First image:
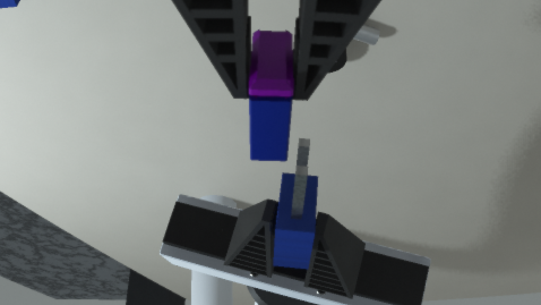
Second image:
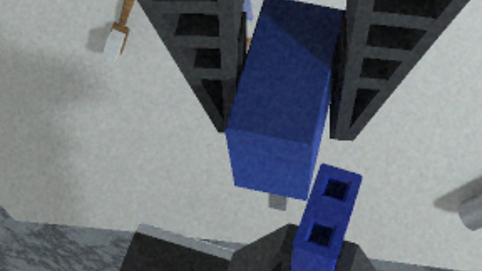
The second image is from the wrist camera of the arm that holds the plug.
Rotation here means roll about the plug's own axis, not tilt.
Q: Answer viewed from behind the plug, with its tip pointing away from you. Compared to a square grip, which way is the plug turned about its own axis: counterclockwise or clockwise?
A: Clockwise

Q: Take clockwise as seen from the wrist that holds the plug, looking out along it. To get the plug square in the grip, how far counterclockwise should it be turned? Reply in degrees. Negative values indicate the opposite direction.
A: 10

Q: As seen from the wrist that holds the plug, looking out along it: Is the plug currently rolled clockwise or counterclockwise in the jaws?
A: Clockwise

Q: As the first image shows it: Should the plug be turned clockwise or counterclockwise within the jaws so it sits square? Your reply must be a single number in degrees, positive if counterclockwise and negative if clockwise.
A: -10
